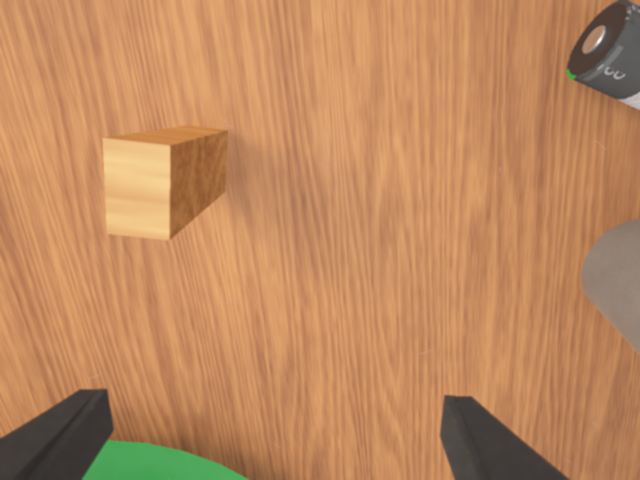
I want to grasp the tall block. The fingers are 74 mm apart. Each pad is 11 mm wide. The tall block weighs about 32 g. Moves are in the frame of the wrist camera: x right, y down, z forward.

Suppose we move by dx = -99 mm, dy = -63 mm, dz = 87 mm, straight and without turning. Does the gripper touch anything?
Yes

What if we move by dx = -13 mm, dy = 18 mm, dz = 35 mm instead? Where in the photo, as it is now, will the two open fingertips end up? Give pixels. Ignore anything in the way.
[125, 421] and [365, 425]
